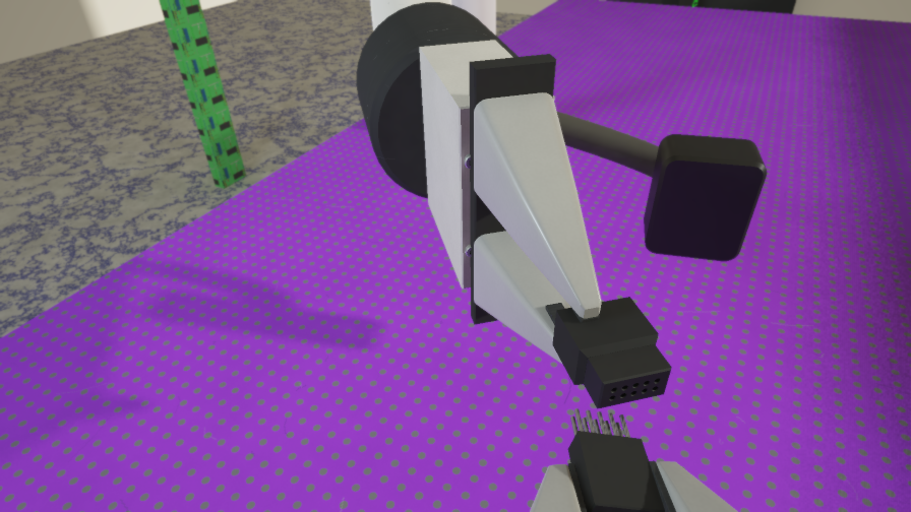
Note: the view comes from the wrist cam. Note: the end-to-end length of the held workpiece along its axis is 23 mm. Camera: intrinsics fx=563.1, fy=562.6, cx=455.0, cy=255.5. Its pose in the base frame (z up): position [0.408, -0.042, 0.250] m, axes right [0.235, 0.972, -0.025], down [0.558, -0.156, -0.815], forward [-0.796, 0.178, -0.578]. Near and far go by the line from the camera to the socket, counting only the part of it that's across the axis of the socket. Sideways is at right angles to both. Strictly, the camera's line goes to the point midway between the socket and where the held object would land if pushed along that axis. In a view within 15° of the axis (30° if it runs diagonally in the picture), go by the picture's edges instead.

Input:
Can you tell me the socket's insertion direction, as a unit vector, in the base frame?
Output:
[-1.00, 0.00, 0.01]

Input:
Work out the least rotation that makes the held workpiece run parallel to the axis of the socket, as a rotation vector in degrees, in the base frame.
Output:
[0, 0, 13]

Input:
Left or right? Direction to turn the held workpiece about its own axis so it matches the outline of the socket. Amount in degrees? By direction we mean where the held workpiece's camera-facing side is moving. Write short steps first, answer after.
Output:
Across its tip, its midline runs from (572, 413) to (621, 419)
Matched to the socket, that would run from (571, 417) to (622, 416)
So it's rolled about 14° right
=> Left, 14 deg

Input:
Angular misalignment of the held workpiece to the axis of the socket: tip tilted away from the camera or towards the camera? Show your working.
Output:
If it were straight, the held workpiece would be seen about 58° from end-on
It's seen about 53° from end-on
Its tail end leans 58 - 53 = 5° towards the camera, so its tip points away from the camera
=> Away

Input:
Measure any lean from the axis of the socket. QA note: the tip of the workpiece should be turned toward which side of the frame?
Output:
Left

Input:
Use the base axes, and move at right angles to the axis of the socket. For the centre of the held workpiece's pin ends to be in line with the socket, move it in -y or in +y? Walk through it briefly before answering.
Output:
Move right ≈ 10.0 mm, along [0.01, 0.89, 0.46]
Move away from the camera ≈ 0.9 mm, along [-0.01, 0.46, -0.89]
y: 10.0 × 0.89 + 0.9 × 0.46 = 9.3 mm
=> +y

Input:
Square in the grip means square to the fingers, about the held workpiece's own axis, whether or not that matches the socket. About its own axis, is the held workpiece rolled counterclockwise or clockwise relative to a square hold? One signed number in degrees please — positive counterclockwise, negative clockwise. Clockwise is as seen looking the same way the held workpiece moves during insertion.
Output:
-14

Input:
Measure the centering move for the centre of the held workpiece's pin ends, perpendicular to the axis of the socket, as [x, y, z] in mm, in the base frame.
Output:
[0.0, 9.3, 3.8]

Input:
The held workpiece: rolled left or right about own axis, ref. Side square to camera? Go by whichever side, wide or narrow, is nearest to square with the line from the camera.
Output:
Right

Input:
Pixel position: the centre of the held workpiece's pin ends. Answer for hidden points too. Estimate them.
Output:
(597, 416)

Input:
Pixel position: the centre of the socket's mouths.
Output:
(635, 389)

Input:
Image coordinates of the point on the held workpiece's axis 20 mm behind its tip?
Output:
(620, 504)

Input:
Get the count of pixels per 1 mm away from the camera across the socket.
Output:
2.6

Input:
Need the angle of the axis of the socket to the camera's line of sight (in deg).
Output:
57 deg

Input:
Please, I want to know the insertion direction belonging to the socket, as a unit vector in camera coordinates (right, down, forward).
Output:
[-0.24, -0.57, 0.79]

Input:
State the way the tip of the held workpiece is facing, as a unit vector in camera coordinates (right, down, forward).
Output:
[-0.02, -0.58, 0.81]

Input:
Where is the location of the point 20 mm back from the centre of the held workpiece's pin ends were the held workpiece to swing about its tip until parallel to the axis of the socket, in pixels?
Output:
(643, 501)

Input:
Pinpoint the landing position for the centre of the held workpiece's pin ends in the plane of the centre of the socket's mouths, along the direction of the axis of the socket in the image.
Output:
(593, 409)
